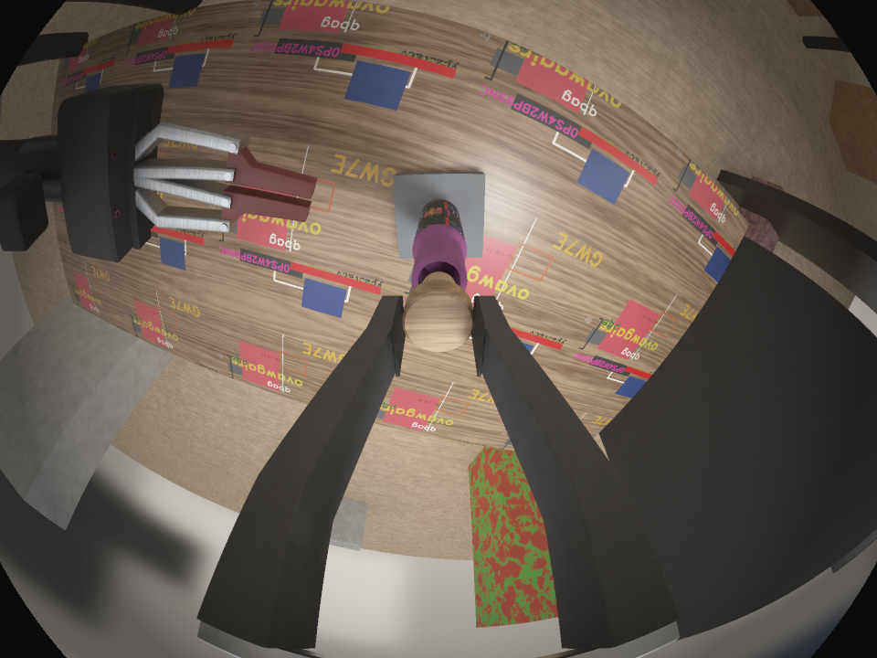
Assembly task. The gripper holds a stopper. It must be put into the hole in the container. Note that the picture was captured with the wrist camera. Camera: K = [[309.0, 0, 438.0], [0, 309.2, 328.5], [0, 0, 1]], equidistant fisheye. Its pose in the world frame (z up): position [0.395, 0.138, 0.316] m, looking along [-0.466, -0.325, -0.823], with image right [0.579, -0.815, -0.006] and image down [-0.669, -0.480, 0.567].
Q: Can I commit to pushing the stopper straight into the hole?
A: Yes. It's lined up and straight, so slide it straight in.
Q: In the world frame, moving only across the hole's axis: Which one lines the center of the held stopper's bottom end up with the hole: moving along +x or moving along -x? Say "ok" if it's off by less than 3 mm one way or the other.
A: ok
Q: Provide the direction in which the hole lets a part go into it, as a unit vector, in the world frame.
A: [0.00, 0.00, -1.00]
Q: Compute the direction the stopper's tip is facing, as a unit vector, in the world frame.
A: [0.00, 0.00, -1.00]
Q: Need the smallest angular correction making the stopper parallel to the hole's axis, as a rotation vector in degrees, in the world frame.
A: [0, 0, 0]
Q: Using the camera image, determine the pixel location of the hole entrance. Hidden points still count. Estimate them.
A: (439, 281)
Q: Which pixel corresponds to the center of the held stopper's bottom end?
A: (438, 287)
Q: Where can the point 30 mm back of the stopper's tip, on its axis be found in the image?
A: (438, 321)
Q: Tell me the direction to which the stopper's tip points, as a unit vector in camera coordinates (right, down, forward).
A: [0.01, -0.57, 0.82]
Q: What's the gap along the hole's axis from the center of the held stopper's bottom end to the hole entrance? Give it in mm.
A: 6.1 mm
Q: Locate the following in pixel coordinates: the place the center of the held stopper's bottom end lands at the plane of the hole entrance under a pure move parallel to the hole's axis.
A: (438, 281)
